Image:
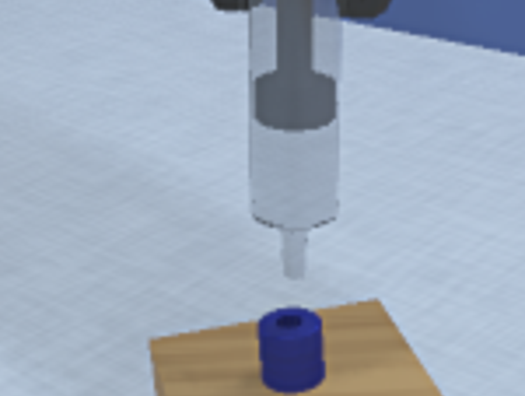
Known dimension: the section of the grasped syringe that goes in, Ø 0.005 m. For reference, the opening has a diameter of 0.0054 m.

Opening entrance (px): [289, 321]
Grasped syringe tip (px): [294, 274]
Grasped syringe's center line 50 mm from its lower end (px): [294, 7]
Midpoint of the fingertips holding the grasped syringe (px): [299, 10]
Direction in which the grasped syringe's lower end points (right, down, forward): [0.00, 0.89, 0.46]
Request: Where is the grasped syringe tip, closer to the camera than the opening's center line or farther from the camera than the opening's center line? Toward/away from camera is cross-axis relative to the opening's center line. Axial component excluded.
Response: Closer
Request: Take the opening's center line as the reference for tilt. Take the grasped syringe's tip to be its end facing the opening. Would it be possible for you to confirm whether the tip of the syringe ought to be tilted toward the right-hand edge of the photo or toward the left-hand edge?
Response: It ought to be tilted toward the right-hand edge.
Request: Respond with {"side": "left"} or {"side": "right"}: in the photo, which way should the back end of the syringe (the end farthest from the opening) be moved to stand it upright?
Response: {"side": "left"}
